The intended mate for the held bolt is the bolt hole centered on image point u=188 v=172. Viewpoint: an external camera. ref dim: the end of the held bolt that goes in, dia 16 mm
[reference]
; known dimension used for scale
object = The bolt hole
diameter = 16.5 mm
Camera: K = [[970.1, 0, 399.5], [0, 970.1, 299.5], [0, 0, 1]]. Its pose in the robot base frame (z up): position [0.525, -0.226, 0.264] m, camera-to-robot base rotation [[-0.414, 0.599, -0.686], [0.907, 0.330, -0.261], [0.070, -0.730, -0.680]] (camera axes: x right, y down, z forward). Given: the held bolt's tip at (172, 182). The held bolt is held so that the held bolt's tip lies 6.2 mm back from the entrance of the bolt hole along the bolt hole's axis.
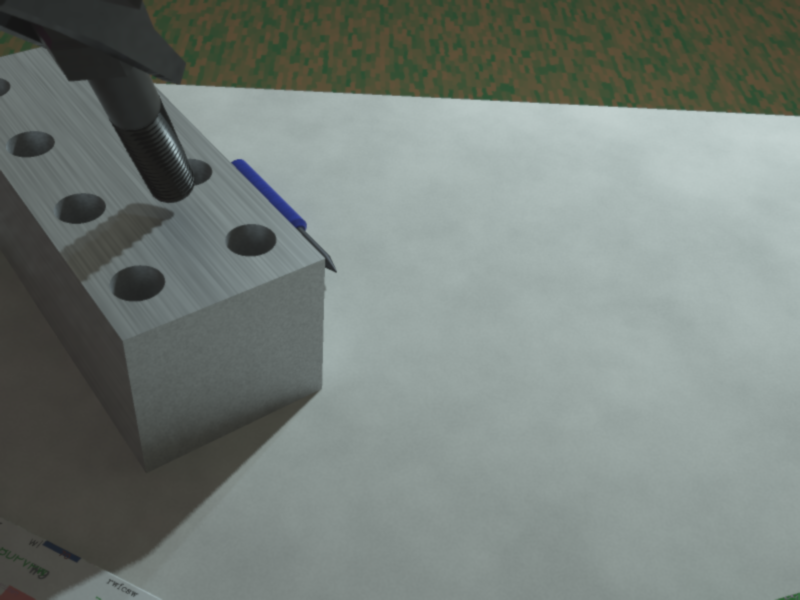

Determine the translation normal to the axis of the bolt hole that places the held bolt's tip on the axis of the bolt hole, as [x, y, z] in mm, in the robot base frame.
[-14.5, -3.9, 0.0]
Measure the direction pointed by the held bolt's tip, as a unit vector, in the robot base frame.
[-0.44, -0.12, -0.89]
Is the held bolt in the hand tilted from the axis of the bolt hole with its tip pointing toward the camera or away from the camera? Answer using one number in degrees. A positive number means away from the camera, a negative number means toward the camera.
25.8
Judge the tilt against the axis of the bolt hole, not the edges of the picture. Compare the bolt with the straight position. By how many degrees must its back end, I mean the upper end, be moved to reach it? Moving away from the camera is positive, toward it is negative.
+25.8°
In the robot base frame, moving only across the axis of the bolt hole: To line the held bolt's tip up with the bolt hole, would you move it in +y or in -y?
-y
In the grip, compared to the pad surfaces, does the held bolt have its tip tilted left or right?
left
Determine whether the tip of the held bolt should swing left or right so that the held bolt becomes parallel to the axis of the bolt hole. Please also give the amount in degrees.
9.8 degrees left
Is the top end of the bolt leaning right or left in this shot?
Left.
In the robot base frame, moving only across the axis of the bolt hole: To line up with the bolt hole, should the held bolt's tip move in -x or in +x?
-x
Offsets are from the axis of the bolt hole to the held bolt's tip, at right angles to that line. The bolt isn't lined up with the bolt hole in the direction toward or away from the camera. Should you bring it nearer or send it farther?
Farther
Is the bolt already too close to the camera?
Yes
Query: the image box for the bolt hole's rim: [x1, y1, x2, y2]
[164, 158, 212, 186]
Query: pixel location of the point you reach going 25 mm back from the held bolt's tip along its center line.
(153, 145)
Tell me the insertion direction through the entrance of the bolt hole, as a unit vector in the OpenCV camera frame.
[-0.07, 0.73, 0.68]
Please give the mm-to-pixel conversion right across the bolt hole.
2.9
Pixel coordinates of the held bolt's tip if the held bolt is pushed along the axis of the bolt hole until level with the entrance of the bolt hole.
(173, 197)
